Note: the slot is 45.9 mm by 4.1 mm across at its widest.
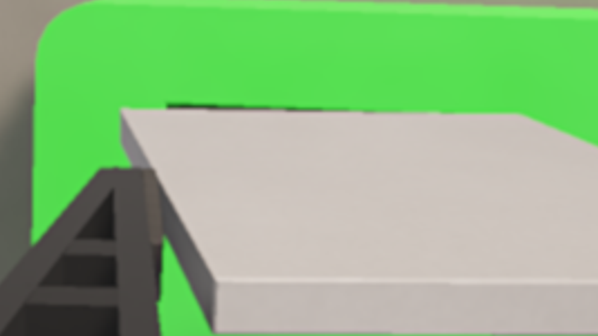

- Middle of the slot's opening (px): x=325, y=124
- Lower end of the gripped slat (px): x=321, y=127
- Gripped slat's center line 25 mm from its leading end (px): x=385, y=174
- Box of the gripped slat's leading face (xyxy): [119, 108, 519, 146]
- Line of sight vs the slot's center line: 8.0°
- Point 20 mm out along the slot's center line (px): x=329, y=146
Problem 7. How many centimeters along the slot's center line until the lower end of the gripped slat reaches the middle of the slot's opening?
Can't tell exactly when looking along the axis: about 3.30 to 5.30 cm. A look from the side would help.
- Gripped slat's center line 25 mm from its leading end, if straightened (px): x=327, y=164
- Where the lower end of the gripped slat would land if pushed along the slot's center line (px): x=314, y=89
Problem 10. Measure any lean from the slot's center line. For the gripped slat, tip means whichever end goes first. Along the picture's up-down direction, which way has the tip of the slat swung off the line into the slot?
Upward
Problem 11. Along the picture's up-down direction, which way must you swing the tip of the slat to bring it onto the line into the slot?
Downward
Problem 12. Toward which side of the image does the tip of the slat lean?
Left
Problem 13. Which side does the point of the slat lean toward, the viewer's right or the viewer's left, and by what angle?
The viewer's left, 12.4°
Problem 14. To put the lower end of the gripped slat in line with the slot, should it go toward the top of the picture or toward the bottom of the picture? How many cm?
Down, 0.51 cm
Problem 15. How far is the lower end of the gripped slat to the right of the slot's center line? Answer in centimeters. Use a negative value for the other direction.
-0.17
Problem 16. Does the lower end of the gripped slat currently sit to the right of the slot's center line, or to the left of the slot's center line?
Left
